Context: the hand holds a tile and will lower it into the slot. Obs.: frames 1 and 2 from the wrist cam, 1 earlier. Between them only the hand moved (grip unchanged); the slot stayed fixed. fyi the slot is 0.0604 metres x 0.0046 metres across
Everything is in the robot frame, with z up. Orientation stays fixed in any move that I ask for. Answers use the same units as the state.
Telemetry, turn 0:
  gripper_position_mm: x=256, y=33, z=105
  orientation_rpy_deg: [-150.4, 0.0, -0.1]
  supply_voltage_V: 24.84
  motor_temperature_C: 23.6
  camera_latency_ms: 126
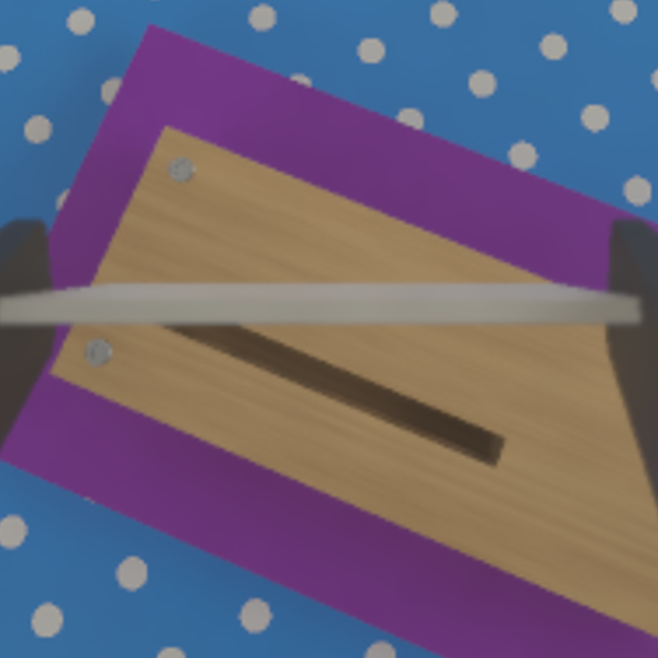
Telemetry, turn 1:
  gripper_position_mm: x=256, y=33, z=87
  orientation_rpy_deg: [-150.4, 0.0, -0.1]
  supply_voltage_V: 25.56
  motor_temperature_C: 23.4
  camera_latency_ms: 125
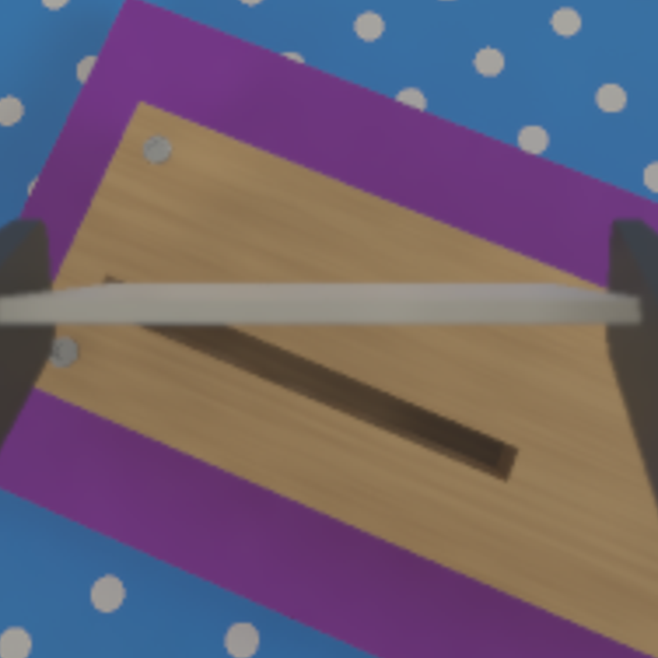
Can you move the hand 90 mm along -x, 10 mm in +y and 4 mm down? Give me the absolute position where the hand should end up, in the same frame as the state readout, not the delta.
x=166, y=43, z=83
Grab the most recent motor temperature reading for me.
23.4 C
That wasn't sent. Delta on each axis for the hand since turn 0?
x=0, y=0, z=-18
